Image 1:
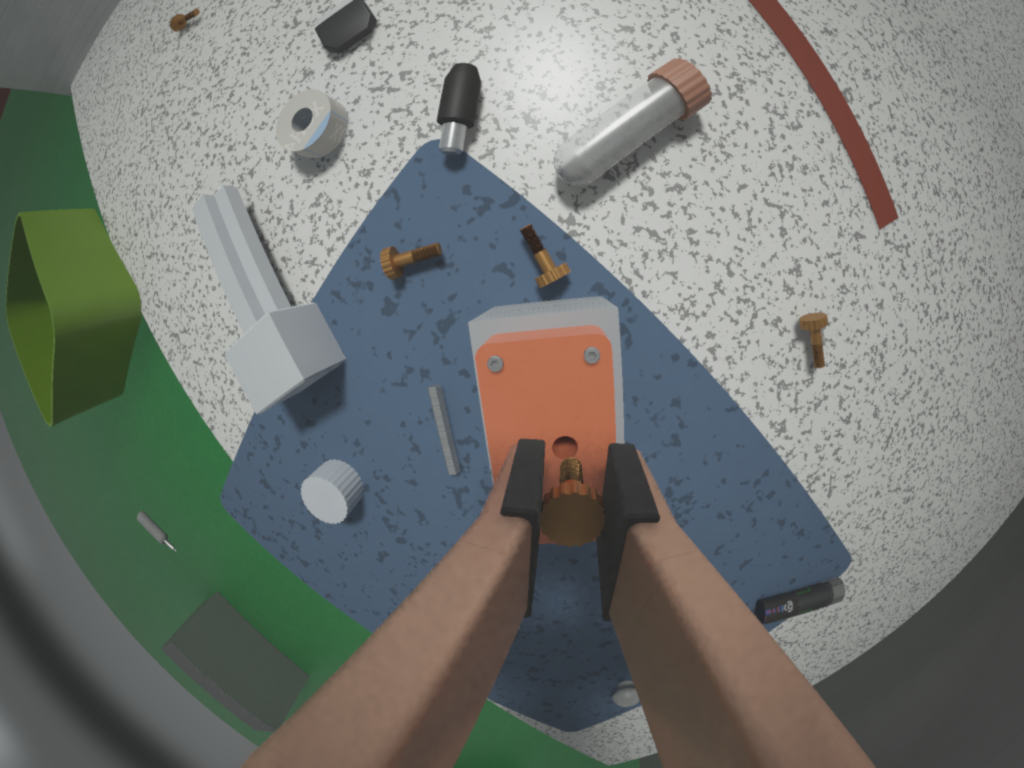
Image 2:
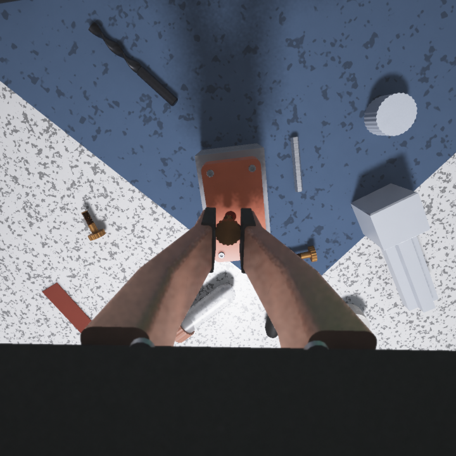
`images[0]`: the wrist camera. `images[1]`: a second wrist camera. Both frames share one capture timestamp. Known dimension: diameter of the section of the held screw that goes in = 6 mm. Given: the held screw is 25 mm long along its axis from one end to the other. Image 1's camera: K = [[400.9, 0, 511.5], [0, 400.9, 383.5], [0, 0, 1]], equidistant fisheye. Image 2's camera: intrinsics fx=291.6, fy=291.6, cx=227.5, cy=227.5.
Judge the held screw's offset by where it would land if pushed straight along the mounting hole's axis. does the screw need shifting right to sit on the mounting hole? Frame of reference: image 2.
yes
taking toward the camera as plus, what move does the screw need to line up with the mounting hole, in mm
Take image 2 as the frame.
-1.1 mm
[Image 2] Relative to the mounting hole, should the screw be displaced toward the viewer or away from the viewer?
Away from the viewer
